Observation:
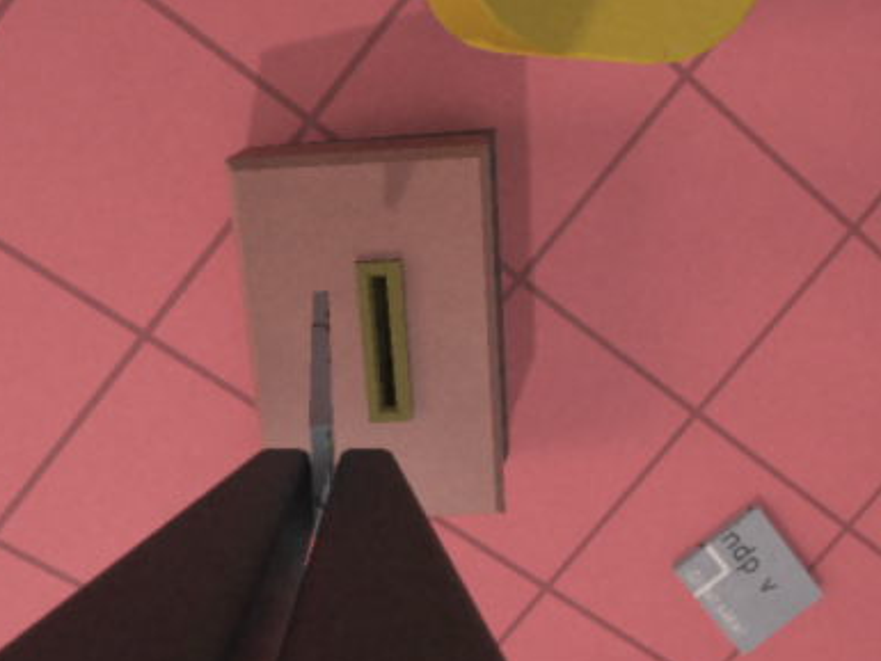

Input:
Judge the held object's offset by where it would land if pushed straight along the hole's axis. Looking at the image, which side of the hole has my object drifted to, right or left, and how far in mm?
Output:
Left, 7.7 mm

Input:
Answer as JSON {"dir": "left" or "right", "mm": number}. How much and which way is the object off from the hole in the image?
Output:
{"dir": "left", "mm": 7.7}

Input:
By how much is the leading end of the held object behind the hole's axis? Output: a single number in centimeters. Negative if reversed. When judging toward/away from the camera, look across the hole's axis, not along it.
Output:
-0.45

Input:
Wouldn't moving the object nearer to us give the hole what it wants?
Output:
No

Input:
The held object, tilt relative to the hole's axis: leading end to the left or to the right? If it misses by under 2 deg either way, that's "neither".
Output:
left

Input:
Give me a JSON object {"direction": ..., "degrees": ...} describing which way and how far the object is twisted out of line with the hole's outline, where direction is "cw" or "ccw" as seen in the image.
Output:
{"direction": "cw", "degrees": 3}

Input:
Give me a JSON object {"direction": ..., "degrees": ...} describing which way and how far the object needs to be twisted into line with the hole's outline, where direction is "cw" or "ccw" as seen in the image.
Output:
{"direction": "ccw", "degrees": 3}
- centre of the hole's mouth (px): (384, 344)
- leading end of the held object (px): (324, 370)
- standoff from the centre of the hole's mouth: 2.38 cm
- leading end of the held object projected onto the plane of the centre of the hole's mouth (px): (347, 308)
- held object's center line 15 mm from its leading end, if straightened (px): (303, 426)
